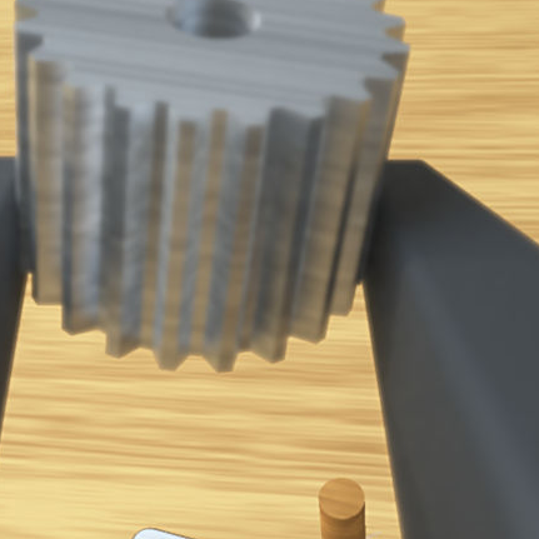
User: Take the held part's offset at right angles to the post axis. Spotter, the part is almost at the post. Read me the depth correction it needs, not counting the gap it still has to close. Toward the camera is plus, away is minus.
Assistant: +1.3 mm
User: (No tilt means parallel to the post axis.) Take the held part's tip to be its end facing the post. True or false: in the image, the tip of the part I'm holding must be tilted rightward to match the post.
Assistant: True
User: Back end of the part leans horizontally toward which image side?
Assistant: Right
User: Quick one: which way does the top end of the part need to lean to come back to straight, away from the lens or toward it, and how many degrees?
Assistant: Toward the lens, 8°
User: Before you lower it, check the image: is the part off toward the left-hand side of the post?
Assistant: Yes
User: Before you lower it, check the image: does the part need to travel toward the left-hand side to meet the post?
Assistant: No
